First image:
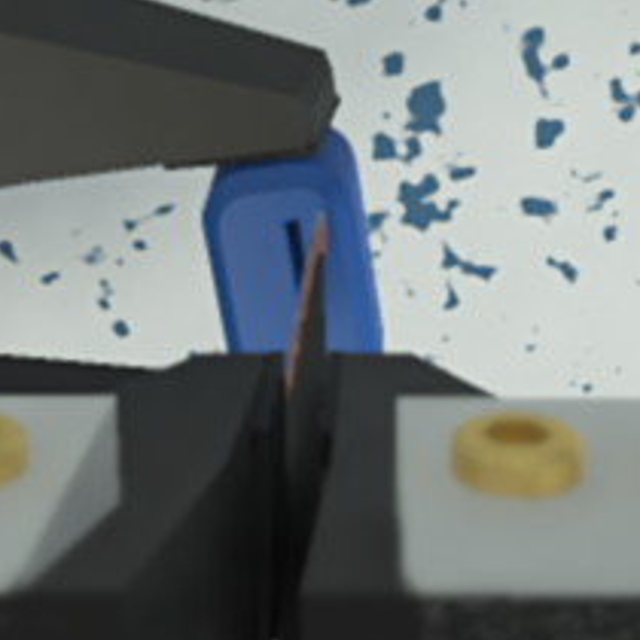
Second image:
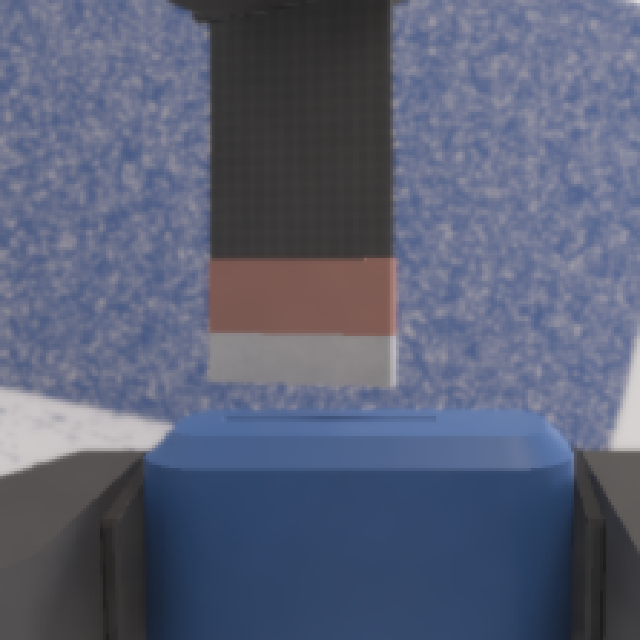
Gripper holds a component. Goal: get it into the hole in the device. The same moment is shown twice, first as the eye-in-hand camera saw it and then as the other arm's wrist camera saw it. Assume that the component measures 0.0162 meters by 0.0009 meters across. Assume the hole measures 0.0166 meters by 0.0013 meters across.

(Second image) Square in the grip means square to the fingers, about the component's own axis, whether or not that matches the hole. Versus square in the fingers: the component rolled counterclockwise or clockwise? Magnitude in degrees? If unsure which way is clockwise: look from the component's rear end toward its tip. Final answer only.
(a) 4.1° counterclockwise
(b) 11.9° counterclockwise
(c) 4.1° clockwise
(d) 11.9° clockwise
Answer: d

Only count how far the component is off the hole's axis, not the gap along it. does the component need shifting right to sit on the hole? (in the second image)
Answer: yes

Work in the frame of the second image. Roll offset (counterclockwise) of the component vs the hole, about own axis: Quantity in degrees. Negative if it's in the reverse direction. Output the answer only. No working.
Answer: -19.8

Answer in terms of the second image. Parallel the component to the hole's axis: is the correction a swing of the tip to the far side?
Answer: yes

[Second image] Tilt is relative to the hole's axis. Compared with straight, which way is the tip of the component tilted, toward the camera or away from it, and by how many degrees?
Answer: Toward the camera, 2.8°
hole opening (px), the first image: (303, 295)
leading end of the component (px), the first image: (305, 285)
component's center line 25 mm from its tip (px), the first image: (303, 413)
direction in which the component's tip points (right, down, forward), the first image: [-0.02, -0.31, 0.95]
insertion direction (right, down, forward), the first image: [0.03, -0.32, 0.95]
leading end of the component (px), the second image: (300, 383)
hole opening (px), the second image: (329, 418)
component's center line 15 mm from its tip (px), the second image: (299, 197)
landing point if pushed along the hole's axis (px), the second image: (300, 417)
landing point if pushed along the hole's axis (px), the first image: (306, 273)

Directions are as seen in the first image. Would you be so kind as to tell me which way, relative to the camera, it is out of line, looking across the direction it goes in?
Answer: Toward the camera

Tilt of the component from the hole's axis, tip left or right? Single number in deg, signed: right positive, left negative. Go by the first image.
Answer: -2.5

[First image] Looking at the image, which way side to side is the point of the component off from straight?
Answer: Left
